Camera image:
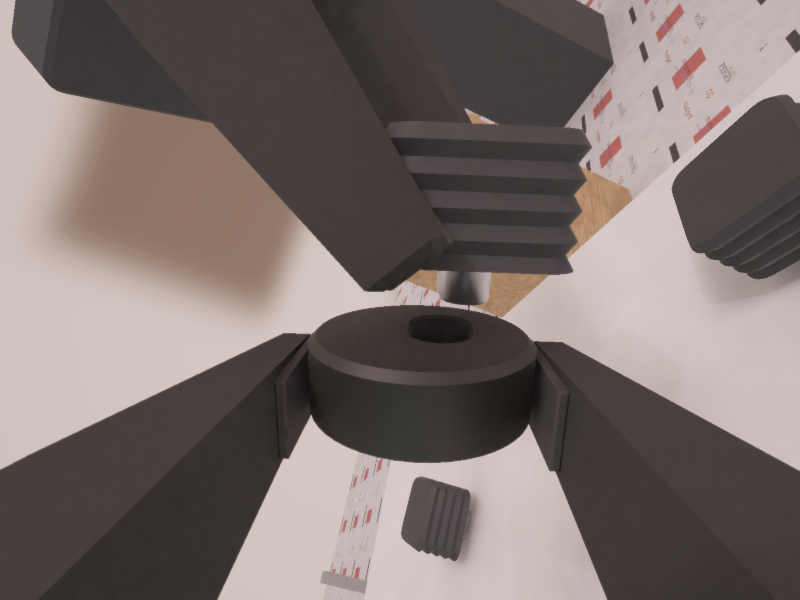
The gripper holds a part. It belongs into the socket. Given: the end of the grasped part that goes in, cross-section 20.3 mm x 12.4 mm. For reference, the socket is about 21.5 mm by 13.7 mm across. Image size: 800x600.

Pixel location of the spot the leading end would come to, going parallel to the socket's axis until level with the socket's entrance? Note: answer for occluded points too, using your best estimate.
(460, 316)
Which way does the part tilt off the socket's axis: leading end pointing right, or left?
Left
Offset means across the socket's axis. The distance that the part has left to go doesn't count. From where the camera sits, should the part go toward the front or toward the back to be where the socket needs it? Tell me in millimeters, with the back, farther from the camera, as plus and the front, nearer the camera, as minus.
-11.1 mm
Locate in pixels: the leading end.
(461, 294)
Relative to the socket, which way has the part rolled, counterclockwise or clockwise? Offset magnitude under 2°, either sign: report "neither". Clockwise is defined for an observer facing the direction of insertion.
Counterclockwise
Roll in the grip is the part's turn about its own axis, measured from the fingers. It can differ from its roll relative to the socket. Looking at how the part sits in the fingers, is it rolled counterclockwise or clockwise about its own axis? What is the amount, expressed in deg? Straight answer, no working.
29° counterclockwise
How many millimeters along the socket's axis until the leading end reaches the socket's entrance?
5.8 mm
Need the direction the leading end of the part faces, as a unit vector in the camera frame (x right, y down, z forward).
[-0.04, 0.96, 0.28]
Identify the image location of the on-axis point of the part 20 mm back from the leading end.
(467, 217)
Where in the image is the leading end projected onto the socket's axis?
(441, 304)
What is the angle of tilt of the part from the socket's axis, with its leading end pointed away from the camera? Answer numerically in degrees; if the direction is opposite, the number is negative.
2
